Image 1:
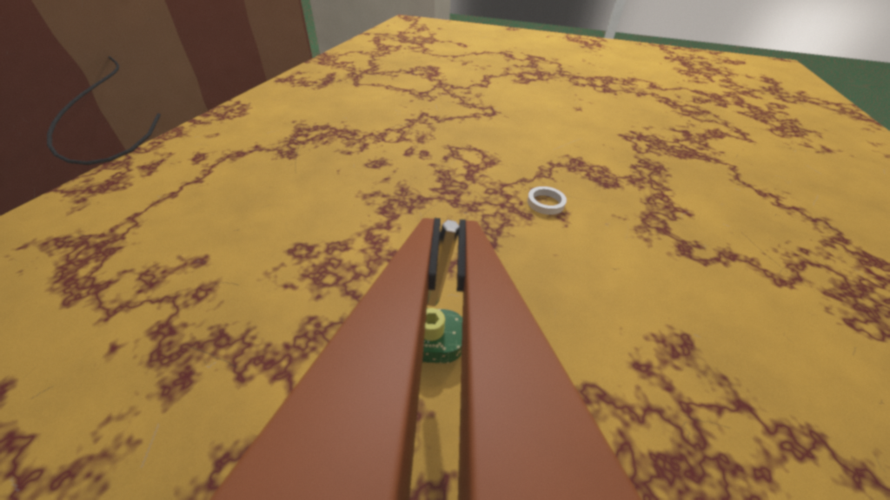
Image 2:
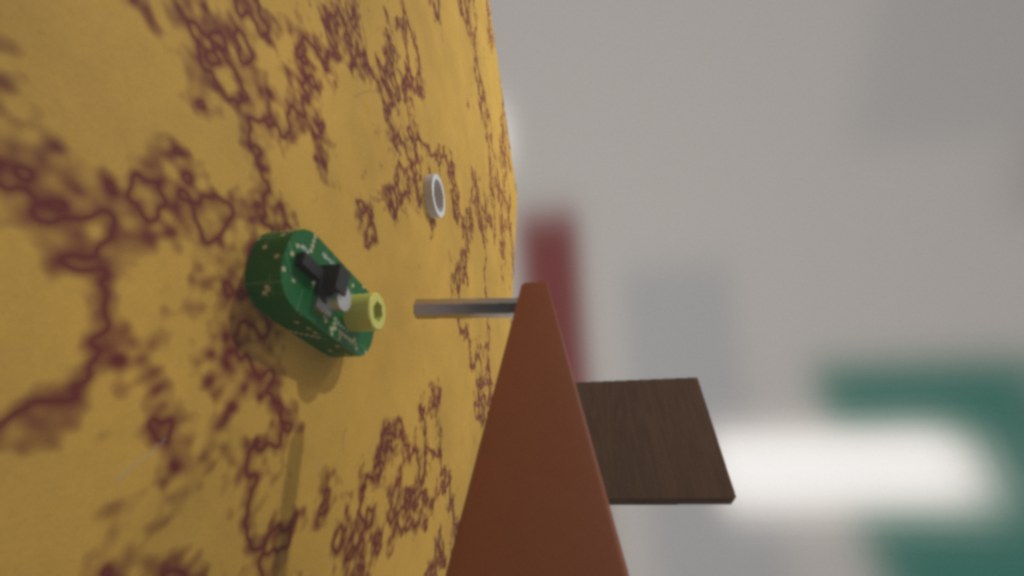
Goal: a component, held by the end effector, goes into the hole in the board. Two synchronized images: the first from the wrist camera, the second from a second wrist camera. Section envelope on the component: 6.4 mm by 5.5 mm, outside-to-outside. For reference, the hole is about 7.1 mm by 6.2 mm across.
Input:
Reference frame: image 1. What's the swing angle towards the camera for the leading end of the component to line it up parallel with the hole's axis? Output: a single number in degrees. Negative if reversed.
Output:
-1
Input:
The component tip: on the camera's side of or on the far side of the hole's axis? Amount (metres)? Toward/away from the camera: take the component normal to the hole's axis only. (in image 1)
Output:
0.0000 m
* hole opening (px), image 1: (431, 318)
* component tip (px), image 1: (431, 301)
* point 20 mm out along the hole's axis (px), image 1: (432, 290)
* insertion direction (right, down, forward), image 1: [-0.04, 0.72, 0.70]
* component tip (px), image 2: (415, 309)
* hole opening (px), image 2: (378, 311)
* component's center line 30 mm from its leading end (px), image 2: (509, 307)
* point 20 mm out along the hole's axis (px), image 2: (438, 307)
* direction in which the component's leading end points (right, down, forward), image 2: [-1.00, 0.01, -0.02]
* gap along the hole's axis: 0.0124 m
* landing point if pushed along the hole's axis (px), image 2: (377, 311)
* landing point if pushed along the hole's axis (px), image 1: (431, 318)
